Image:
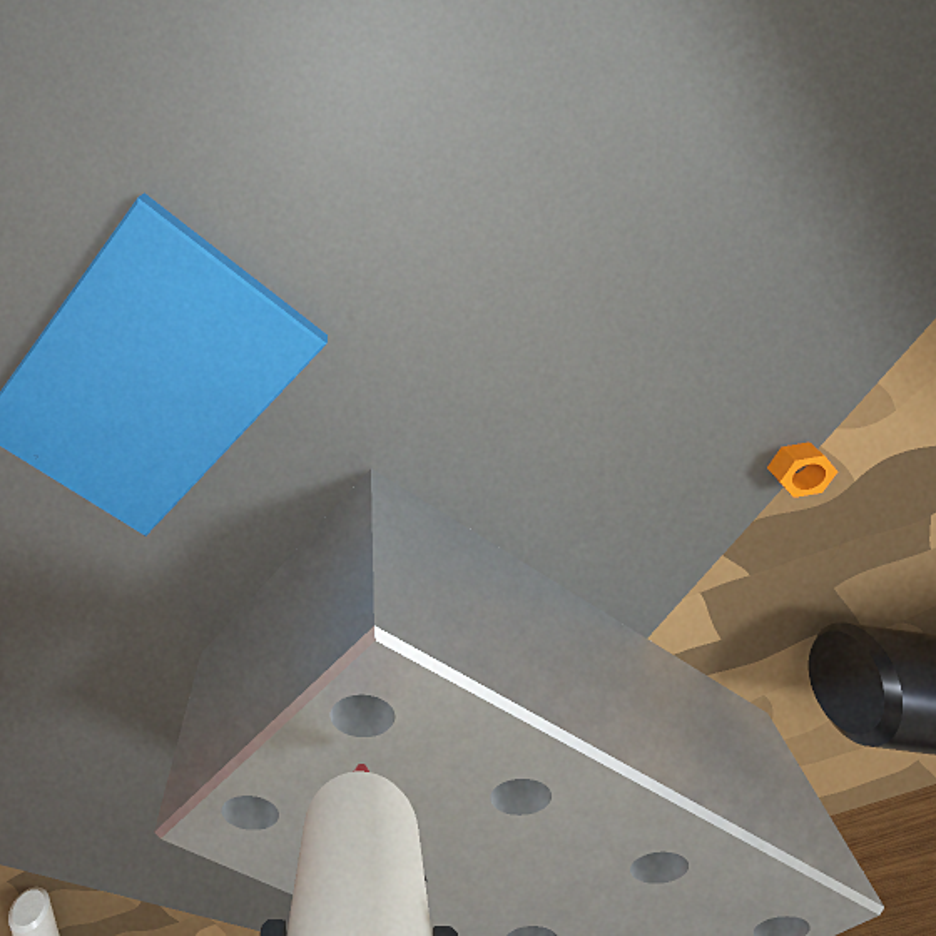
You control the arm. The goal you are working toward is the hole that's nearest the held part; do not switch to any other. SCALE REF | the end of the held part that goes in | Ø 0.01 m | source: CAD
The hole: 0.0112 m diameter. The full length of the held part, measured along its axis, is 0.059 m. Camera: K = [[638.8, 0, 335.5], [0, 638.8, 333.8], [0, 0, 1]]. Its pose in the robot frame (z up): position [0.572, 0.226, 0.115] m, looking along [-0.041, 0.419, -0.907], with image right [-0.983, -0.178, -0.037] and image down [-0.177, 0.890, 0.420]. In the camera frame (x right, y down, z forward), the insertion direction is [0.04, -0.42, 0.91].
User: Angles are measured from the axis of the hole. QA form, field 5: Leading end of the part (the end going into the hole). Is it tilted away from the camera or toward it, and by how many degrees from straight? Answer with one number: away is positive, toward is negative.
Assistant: 33°

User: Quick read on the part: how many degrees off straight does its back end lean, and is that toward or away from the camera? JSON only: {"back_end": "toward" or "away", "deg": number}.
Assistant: {"back_end": "toward", "deg": 33}

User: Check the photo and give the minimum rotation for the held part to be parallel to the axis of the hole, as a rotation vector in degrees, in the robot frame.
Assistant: [-32, -7, 0]

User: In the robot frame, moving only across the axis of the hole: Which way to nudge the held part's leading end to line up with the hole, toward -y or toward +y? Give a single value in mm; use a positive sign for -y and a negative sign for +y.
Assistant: 4.1

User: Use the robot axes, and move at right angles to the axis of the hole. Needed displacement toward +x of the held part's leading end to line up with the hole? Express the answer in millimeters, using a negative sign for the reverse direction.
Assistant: 0.7

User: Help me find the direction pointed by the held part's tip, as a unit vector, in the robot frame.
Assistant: [-0.11, 0.53, -0.84]

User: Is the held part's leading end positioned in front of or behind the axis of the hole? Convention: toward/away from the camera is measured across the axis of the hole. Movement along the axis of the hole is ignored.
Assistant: Behind

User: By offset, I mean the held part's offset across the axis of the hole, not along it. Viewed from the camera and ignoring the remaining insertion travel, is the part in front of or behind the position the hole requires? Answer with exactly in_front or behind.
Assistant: behind
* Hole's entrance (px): [362, 716]
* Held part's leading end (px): [361, 769]
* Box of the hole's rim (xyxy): [330, 694, 395, 737]
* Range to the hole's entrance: 12.9 cm
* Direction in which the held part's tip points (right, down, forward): [0.05, 0.14, 0.99]
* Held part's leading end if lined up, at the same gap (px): [362, 754]
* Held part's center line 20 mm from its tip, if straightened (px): [361, 920]
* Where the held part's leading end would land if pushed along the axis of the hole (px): [361, 732]
